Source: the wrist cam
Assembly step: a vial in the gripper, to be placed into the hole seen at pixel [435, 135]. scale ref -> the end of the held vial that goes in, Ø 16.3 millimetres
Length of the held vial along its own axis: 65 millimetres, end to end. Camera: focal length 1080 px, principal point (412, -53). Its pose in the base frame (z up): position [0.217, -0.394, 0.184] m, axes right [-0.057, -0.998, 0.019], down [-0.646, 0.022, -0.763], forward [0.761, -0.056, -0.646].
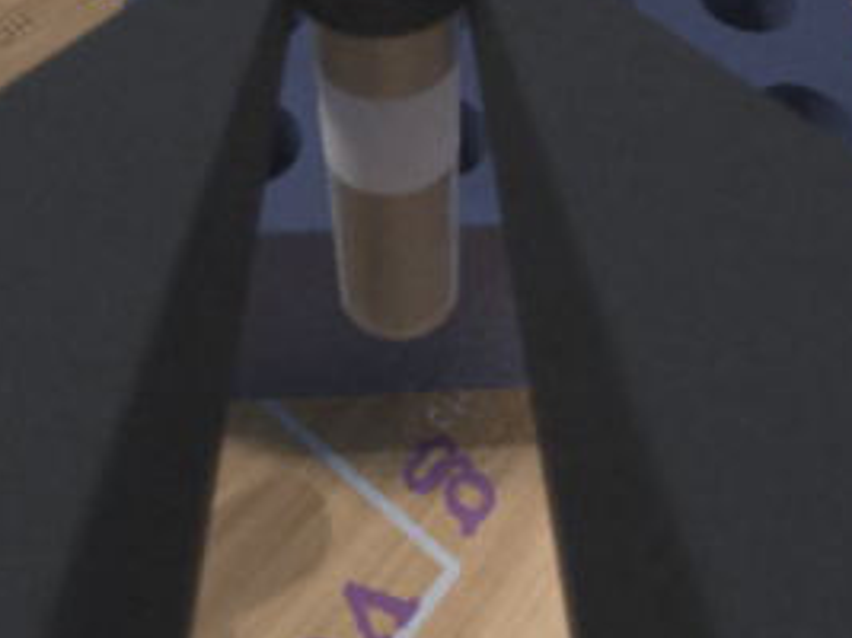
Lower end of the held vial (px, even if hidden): (399, 290)
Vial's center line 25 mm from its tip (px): (393, 177)
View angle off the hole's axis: 40°
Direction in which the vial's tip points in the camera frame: [0.02, 0.77, 0.64]
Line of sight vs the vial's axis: 33°
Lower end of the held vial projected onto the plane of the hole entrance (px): (399, 292)
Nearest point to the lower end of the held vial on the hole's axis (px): (435, 133)

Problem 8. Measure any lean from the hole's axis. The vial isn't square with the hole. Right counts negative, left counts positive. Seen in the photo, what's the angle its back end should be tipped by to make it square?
-2°

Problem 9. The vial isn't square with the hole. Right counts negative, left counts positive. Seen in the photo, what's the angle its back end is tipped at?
2°

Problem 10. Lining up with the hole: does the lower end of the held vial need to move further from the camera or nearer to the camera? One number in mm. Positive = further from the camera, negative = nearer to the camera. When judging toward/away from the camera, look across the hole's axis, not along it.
29

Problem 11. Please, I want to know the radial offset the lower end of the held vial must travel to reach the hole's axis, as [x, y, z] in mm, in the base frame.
[28.0, -7.1, 0.0]

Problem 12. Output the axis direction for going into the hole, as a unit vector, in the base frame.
[0.00, 0.00, -1.00]

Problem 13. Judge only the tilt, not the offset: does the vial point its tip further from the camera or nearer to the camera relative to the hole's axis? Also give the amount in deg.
Nearer, 1°

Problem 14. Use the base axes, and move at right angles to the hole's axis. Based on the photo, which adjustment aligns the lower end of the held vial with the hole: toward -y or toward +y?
-y

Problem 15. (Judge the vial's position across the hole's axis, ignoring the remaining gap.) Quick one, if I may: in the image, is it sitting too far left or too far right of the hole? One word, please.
left

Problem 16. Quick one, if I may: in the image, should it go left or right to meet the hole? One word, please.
right
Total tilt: 3°
